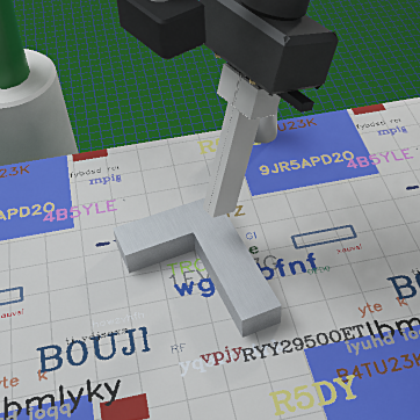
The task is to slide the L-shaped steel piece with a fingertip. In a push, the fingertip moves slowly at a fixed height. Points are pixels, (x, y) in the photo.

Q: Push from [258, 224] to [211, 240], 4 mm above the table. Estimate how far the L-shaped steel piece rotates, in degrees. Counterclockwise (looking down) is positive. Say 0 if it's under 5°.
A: 18
